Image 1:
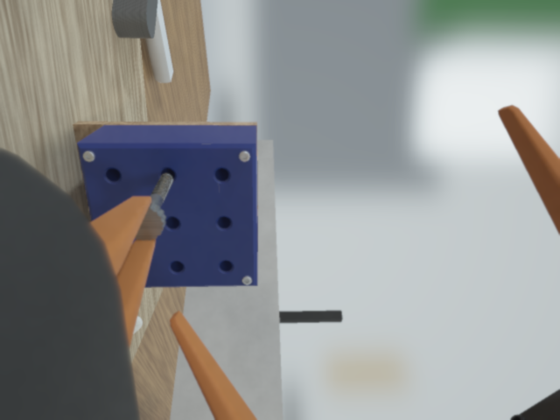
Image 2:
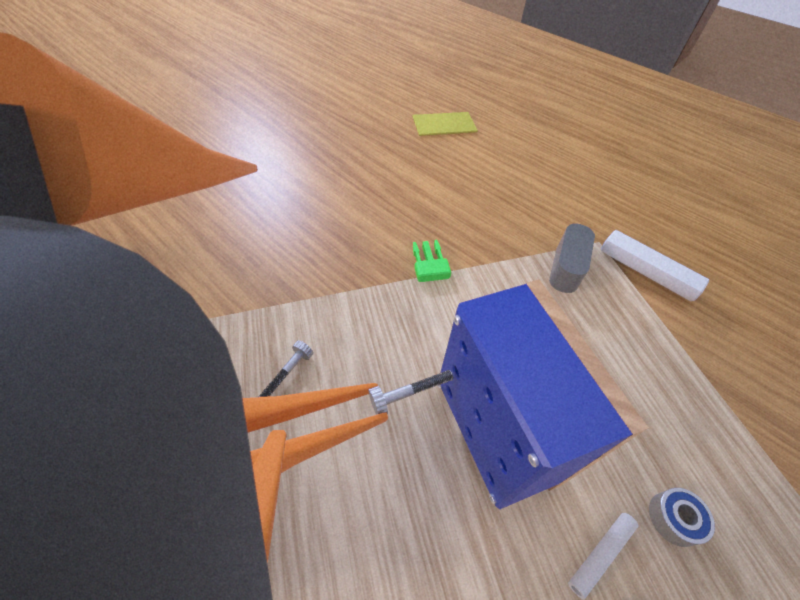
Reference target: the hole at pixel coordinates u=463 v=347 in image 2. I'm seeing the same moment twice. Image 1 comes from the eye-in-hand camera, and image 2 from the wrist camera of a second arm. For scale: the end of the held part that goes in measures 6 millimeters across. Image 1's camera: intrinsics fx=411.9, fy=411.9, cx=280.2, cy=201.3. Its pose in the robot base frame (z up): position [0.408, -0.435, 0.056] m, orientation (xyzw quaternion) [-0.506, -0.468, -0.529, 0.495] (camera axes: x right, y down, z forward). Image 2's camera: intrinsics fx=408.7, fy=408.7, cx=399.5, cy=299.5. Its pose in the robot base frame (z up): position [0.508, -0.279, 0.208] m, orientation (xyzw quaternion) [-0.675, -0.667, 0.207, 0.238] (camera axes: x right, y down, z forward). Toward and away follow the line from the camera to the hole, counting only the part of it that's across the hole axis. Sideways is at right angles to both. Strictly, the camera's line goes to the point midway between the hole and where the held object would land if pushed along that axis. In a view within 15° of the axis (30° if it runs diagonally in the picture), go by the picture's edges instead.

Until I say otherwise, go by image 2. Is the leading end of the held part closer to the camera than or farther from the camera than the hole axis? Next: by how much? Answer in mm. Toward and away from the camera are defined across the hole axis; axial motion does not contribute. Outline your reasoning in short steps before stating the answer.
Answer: Image 2: tip at [451, 374], hole at [463, 347]
Image 1: tip at [166, 179], hole at [221, 175]
Let g be the gap along the axis, d the offset away from image 2's camera, and s the offset downward in image 2
s ≈ 10.7 mm
In image 2 it looks 10.8 mm out along the axis: 0.94 g + 0.35 d - 0.01 s = 10.8
In image 1 it looks -24.1 mm across the axis (right is positive): -0.99 d - 0.14 s = -24.1
Solving: g = 3.1 mm, d = 22.8 mm
Answer: 22.8 mm farther
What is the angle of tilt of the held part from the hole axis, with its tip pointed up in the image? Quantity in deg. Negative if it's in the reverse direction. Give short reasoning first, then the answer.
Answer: Tip at [451, 374]
30 mm back along its center line: [398, 394]
If it were straight, that would be at [397, 392]
The difference has a component of 1.8 px down in the image
At about 2.0 px/mm, that's 1.8 / 2.0 = 0.9 mm
Its back end leans asin(0.9 / 30) = 2° that way, so its tip points up in the image
Answer: 2
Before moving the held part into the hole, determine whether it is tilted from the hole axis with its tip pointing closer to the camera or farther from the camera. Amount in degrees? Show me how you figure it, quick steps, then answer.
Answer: If it were straight, the held part would be seen about 72° from end-on
It's seen about 71° from end-on
Its back end leans 72 - 71 = 1° closer to the camera, so its tip points farther from the camera
Answer: 1 degree farther
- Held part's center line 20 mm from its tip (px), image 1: [157, 197]
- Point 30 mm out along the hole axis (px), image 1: [215, 200]
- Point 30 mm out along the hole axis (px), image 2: [405, 366]
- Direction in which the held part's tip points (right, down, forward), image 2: [0.92, -0.28, 0.26]
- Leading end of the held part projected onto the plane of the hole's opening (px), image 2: [456, 373]
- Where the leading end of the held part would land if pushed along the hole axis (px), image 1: [168, 177]
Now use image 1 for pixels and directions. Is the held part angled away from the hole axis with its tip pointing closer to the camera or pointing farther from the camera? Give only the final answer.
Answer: Closer
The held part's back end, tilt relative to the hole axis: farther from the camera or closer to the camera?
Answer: Farther
